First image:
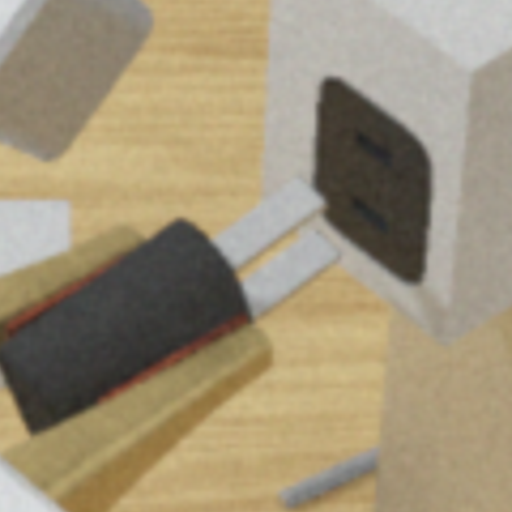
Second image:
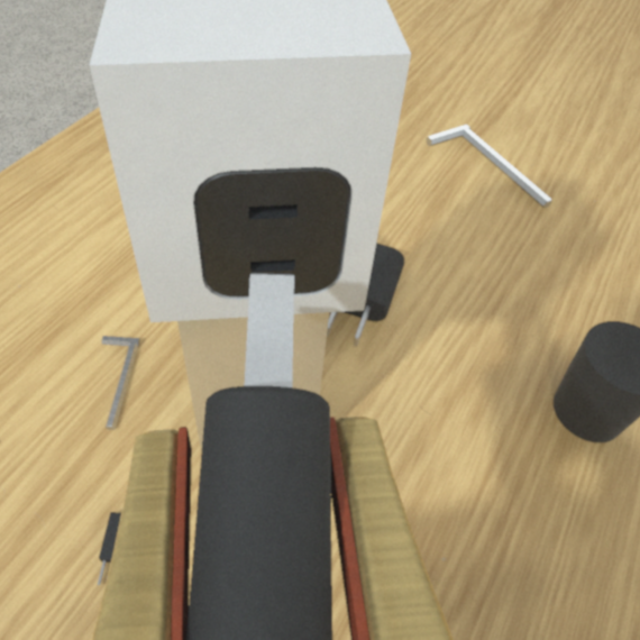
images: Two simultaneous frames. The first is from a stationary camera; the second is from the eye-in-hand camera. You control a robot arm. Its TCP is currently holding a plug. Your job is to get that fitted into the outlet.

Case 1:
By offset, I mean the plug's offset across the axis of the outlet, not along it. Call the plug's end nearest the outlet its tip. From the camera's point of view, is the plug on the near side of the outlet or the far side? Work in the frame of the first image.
The far side.

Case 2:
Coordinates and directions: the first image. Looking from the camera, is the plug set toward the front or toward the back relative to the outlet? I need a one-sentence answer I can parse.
It is set toward the back.

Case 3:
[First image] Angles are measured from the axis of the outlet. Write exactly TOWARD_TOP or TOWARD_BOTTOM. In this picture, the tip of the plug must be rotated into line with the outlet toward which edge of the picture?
TOWARD_BOTTOM

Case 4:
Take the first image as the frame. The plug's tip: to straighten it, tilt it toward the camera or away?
Away, by 16.8°.

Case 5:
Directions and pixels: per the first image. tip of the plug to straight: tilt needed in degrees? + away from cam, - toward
+16.8°

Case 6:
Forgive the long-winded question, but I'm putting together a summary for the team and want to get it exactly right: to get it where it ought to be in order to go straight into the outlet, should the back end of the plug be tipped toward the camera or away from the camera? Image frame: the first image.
Toward
